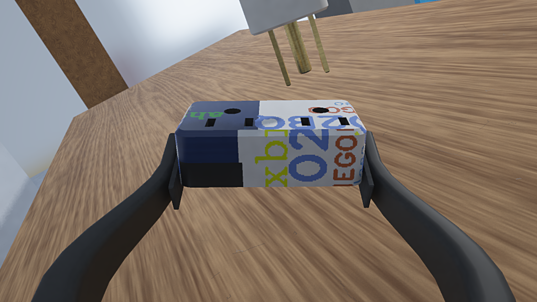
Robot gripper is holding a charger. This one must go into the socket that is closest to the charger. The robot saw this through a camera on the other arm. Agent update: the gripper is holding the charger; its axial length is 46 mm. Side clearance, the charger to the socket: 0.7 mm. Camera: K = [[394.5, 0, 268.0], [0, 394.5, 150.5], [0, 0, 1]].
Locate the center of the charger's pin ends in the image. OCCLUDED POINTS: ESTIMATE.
(306, 74)

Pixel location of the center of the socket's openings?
(322, 115)

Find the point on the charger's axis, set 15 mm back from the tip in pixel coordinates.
(292, 30)

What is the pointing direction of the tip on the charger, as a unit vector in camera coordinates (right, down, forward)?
[0.34, 0.88, 0.32]

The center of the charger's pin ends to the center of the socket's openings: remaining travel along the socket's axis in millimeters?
13.8 mm

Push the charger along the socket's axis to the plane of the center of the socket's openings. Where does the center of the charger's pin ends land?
(305, 114)

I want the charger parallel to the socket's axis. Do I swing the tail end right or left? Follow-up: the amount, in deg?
Right, 20 deg

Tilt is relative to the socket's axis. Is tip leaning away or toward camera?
toward

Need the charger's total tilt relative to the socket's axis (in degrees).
20 deg
